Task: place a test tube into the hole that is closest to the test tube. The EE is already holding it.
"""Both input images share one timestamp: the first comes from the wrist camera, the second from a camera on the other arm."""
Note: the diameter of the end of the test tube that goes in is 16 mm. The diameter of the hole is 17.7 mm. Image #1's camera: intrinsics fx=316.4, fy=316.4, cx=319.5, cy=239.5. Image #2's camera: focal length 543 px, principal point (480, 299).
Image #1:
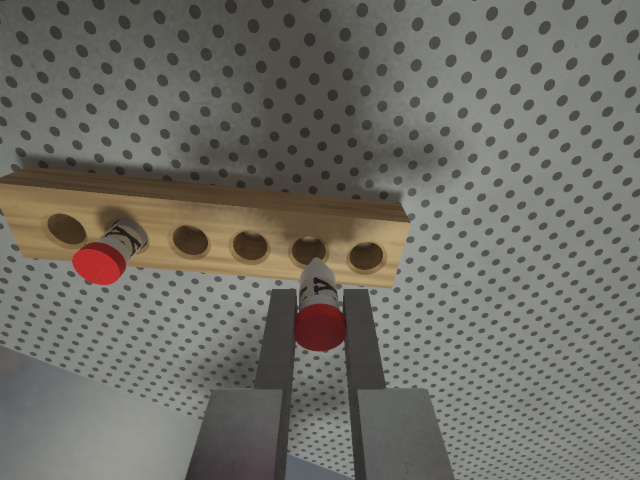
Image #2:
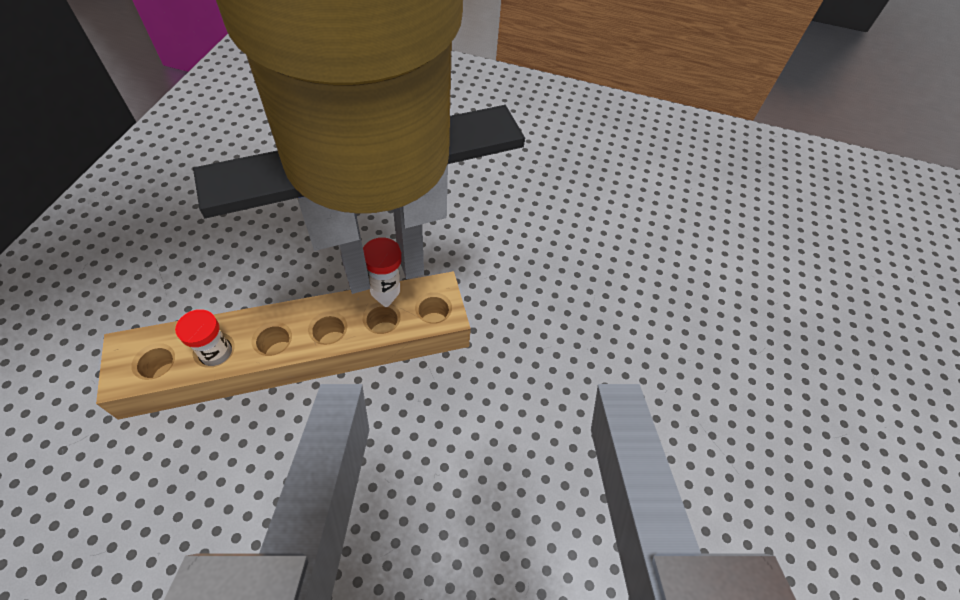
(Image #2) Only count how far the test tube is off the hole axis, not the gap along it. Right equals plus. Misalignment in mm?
4 mm
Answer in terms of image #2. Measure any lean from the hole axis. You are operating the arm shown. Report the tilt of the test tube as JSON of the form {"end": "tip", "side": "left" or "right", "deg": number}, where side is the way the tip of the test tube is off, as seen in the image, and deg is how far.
{"end": "tip", "side": "left", "deg": 2}
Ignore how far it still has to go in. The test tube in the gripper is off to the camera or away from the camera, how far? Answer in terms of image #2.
Away from the camera, 2 mm.
